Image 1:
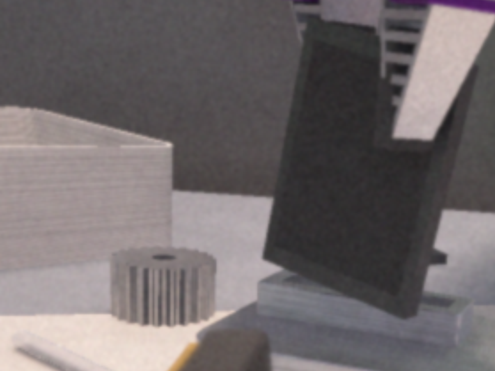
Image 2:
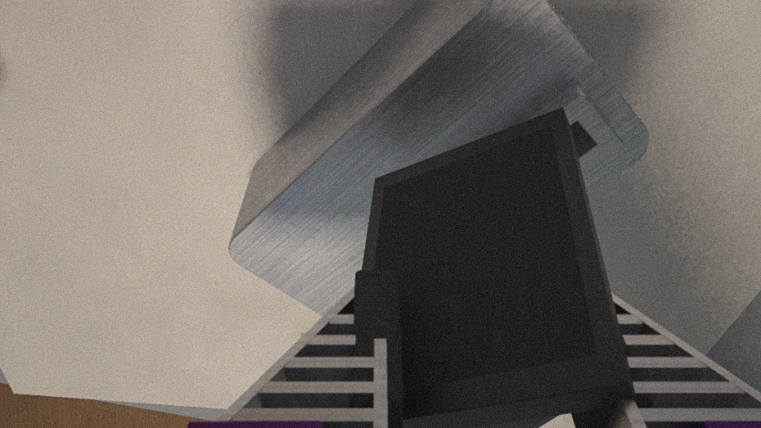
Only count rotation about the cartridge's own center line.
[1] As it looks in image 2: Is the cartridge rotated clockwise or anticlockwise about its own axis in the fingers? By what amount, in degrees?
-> anticlockwise, 30°
